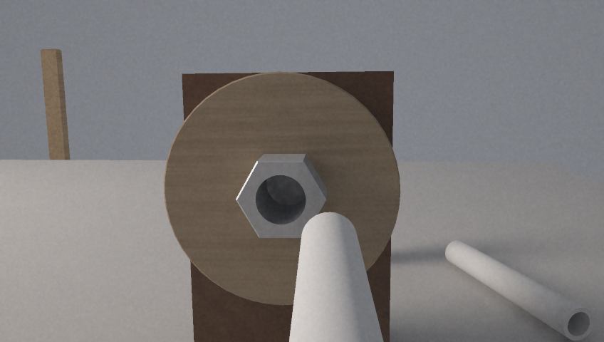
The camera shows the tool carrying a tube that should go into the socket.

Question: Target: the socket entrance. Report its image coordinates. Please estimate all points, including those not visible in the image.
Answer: (280, 200)
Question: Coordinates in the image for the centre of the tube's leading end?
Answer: (329, 239)
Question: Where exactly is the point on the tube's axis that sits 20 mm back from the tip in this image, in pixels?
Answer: (331, 270)
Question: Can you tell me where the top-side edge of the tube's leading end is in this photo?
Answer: (329, 212)
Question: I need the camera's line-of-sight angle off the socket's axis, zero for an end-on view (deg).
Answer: 13°
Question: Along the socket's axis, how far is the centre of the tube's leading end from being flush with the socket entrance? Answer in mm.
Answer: Unclear from nearly end-on: probably 13 to 27 mm. A look from the side would help.
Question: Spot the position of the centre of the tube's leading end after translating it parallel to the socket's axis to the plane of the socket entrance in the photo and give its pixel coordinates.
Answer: (329, 219)
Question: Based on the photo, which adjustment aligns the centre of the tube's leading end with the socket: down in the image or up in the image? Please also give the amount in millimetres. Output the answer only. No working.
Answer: Up, 4.9 mm
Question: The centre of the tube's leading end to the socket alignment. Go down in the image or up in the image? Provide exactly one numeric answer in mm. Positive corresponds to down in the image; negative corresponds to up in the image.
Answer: -4.9
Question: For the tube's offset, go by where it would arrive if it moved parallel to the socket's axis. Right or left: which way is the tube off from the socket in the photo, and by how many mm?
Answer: Right, 12.6 mm
